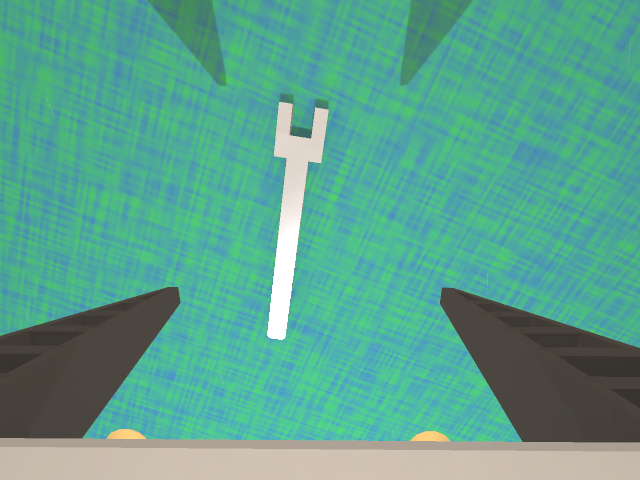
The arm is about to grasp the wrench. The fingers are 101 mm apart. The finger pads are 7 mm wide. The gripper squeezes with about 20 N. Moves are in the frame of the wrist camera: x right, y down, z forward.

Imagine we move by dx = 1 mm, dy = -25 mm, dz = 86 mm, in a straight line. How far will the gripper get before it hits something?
All the way

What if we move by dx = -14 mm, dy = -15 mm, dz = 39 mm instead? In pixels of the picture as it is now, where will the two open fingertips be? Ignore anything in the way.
[189, 252] and [381, 252]

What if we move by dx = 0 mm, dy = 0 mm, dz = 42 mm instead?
[218, 279] and [406, 279]

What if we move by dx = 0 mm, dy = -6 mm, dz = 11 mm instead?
[192, 276] and [429, 276]

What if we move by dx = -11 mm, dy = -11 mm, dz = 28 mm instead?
[186, 262] and [393, 262]

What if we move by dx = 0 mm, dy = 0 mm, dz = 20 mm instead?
[201, 286] and [421, 286]
